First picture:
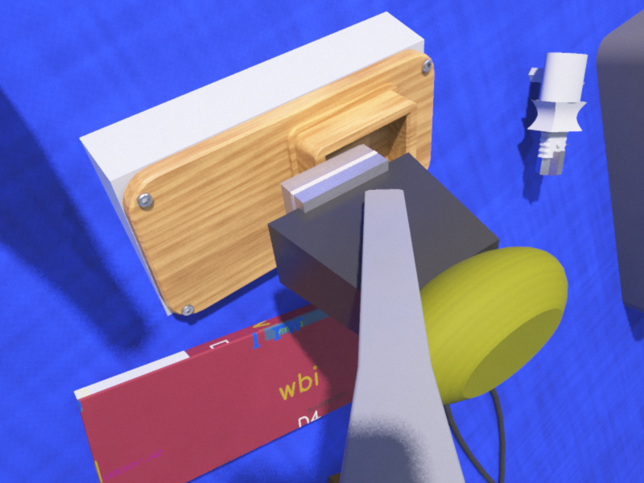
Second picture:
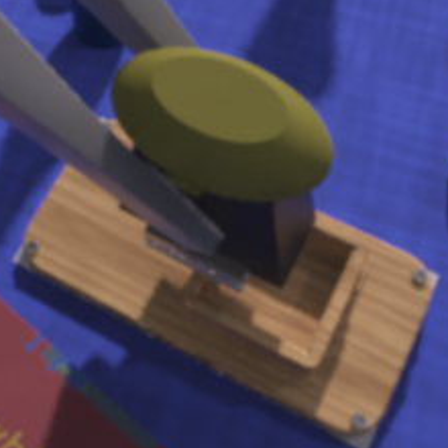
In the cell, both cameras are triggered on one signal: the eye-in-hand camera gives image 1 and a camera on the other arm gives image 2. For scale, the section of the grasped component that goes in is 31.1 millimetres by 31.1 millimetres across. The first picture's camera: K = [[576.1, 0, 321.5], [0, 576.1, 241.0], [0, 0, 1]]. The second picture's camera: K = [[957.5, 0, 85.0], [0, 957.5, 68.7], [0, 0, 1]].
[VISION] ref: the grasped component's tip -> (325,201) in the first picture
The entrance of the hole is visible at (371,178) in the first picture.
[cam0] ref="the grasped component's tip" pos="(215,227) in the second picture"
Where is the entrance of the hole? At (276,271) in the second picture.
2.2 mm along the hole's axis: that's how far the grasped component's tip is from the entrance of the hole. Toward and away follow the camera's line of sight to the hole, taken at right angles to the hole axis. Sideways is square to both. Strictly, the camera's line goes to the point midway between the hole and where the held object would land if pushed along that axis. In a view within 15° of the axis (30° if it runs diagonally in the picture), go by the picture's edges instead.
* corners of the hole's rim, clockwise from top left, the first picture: (327,157), (408,115), (407,195), (335,237)
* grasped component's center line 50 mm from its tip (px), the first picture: (432,286)
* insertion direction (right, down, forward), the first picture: [-0.60, -0.51, 0.62]
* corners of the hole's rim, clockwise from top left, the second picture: (247,197), (353,248), (307,351), (197,294)
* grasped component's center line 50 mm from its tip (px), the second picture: (217,152)
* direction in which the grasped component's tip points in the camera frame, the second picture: [0.11, 0.53, 0.84]
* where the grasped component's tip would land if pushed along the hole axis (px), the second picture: (215,230)
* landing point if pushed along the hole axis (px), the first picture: (321,198)

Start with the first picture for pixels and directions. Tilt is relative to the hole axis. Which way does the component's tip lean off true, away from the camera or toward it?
Away

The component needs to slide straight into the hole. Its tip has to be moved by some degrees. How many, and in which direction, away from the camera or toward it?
2 degrees, toward the camera.

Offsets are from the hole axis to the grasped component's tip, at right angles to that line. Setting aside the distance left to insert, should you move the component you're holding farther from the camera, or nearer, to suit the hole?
Farther

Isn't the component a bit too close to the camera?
Yes

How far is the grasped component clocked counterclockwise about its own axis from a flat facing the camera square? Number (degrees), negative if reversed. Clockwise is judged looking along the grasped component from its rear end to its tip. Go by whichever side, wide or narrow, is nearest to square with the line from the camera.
-34

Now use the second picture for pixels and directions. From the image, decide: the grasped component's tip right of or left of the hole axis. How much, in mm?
left, 19.5 mm

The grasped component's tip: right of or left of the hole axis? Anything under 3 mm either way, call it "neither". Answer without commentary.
left

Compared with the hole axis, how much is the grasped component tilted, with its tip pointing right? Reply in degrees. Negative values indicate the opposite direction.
1
